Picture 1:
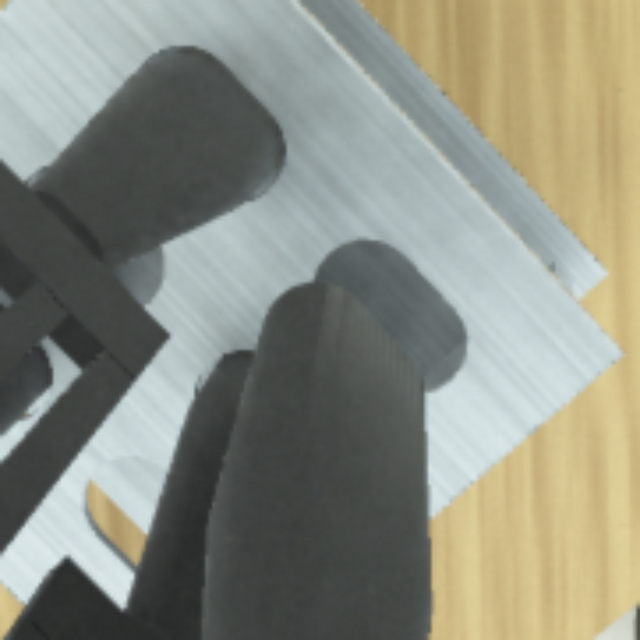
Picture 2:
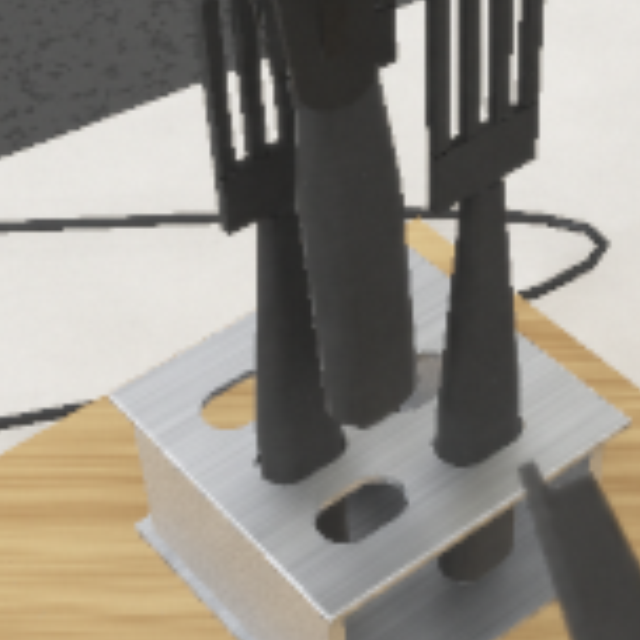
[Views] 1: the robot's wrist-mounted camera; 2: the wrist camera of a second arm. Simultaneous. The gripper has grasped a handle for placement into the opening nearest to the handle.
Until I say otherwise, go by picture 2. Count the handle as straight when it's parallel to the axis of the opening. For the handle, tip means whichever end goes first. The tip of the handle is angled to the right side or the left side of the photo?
It is angled to the right side.

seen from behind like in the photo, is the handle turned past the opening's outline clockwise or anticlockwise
clockwise

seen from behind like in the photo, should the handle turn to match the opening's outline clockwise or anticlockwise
anticlockwise

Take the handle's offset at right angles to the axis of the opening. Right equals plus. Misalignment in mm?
2.7 mm

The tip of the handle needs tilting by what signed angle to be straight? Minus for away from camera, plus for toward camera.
+4°

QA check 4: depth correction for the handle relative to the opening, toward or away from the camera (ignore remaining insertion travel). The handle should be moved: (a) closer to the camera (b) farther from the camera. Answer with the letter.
a

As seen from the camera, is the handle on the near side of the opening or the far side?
far

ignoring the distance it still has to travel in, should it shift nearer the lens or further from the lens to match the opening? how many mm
nearer the lens, 1.6 mm

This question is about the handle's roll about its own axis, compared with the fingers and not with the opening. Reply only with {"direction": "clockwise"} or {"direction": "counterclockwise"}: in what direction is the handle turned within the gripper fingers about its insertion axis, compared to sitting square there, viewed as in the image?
{"direction": "counterclockwise"}

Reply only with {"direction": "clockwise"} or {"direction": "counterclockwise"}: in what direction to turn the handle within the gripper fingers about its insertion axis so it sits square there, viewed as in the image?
{"direction": "clockwise"}
